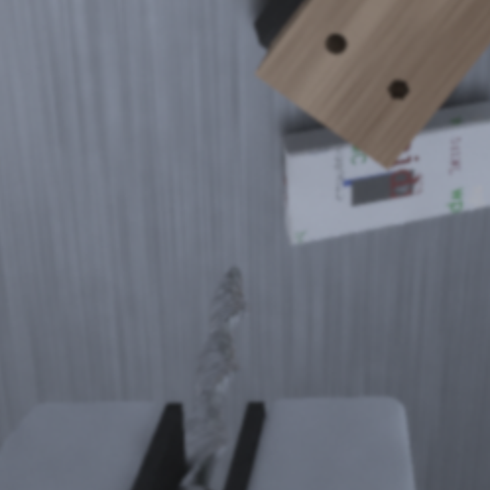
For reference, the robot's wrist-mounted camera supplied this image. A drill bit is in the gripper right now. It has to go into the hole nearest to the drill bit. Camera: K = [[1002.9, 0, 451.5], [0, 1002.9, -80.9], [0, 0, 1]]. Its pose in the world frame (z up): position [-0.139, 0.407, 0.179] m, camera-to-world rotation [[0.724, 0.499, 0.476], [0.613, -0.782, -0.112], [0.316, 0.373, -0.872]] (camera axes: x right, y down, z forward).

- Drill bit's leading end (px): [234, 284]
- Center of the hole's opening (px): [336, 44]
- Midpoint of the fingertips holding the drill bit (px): [218, 459]
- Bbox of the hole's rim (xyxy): [324, 33, 347, 54]
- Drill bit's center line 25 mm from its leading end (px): [201, 468]
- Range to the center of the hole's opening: 17.5 cm
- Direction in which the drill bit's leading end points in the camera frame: [-0.12, -0.15, 0.98]
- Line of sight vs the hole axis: 17.1°
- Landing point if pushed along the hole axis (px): [323, 41]
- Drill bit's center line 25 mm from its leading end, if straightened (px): [164, 474]

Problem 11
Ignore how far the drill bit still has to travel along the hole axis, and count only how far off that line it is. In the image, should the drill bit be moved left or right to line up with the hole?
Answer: Right

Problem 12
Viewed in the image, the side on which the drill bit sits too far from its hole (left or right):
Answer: Left

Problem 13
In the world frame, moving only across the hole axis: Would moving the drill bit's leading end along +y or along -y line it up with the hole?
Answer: +y

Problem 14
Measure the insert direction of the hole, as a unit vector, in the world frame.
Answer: [0.37, 0.00, -0.93]

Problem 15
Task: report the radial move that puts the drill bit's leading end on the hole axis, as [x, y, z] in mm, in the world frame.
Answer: [1.8, 0.9, 0.7]

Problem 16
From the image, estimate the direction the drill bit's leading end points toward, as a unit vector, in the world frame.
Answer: [0.31, -0.07, -0.95]

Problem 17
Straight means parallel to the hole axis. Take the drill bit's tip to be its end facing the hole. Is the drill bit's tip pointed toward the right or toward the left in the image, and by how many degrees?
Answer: Toward the left, 5.2°

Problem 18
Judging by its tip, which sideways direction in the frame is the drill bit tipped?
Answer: Left

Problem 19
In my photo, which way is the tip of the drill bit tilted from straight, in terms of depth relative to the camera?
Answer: Away from the camera

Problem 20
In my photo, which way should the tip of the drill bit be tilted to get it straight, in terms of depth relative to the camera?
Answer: Toward the camera
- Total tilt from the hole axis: 5.7°
